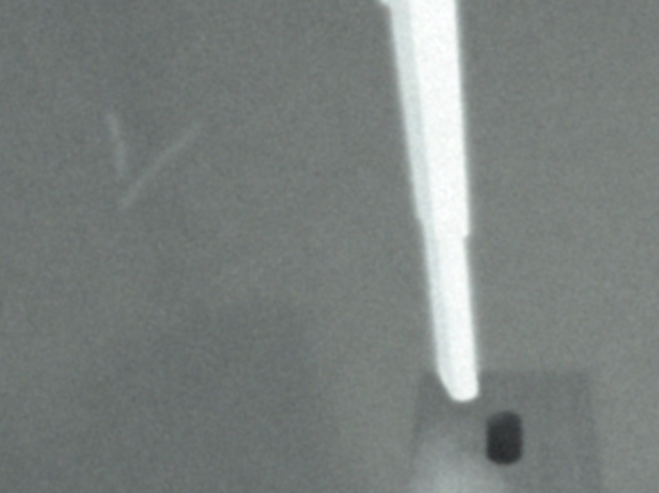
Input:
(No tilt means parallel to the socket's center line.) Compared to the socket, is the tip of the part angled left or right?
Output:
Right.
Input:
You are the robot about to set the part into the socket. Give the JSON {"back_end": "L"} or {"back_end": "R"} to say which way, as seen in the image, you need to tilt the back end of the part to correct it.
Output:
{"back_end": "R"}
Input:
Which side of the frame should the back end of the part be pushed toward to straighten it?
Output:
Right
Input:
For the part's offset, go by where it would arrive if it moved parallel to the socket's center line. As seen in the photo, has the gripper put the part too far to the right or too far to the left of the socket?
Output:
It has put it too far to the left.
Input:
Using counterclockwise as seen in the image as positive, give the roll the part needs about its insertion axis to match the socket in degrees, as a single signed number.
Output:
-17
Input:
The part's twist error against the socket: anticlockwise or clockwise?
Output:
The twist error is anticlockwise.
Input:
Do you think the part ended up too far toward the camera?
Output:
No
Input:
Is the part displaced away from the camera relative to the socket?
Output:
Yes
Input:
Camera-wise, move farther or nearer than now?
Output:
Nearer
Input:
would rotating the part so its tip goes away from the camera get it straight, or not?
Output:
yes
